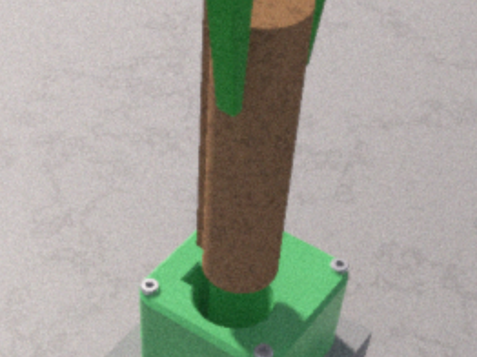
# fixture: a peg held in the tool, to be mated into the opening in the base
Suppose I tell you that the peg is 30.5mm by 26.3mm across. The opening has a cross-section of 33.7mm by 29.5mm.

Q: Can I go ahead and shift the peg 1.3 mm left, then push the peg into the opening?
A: No. Roll the peg 5° counterclockwise, as seen from its upper end. Then make that move, and guide it straight in.
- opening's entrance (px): (233, 295)
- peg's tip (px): (240, 264)
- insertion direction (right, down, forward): [-0.02, 0.61, 0.79]
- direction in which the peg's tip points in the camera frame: [-0.02, 0.60, 0.80]
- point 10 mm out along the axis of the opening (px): (235, 276)
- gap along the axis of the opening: 16.2 mm
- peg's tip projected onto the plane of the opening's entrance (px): (237, 295)
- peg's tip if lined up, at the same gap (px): (236, 263)
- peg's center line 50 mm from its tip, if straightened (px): (251, 149)
